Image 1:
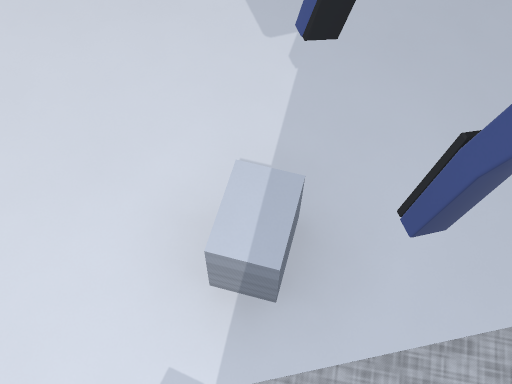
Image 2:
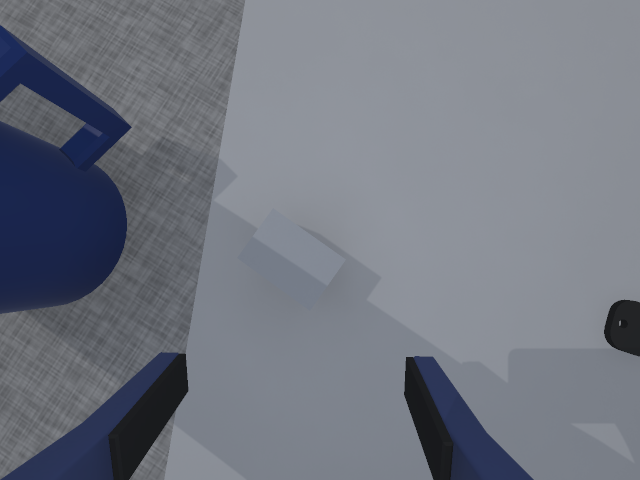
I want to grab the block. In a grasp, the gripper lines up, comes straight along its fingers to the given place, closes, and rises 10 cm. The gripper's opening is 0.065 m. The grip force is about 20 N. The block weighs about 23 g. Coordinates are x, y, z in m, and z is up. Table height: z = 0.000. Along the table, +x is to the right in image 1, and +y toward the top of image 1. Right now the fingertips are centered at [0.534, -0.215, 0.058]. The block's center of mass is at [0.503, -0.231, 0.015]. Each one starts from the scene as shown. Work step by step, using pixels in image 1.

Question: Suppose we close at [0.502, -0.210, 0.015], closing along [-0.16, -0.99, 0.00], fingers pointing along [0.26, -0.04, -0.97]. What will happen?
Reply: Open fingertips: [236, 259] and [266, 108]
Their height above the table: 0.015 m
Way in: a finger hits the block at [204, 251].
Answer: A finger hits the block on the way in.

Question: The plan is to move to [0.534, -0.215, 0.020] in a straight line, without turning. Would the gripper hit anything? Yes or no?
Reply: Path of the gripper's tip: [363, 117] to [345, 183]
Height above the table: 0.058 m to 0.020 m
Nothing is in the way.
Answer: No

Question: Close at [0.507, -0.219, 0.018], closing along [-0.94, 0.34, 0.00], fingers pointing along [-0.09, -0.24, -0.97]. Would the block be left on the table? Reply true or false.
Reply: Open fingertips: [183, 169] and [358, 225]
Their height above the table: 0.018 m
Way in: clear.
The fingers overlap it by 0.013 m from their tips.
Width at the pads: 0.024 m
Once gripped, the pads press on it head-on.
Weight: about 23 g
Center of mass: [256, 232]
The pads can hold that.
Answer: false

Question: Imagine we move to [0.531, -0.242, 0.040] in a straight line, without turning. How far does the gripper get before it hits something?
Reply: Path of the gripper's tip: [363, 117] to [351, 226]
Height above the table: 0.058 m to 0.040 m
Nothing is in the way.
Answer: All the way

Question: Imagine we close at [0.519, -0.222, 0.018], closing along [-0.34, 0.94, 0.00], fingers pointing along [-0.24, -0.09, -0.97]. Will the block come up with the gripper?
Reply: Open fingertips: [270, 134] and [340, 288]
Their height above the table: 0.018 m
Way in: clear.
The fingers overlap it by 0.012 m from their tips.
They only catch its edge, so the first finger pushes it aside.
Answer: No
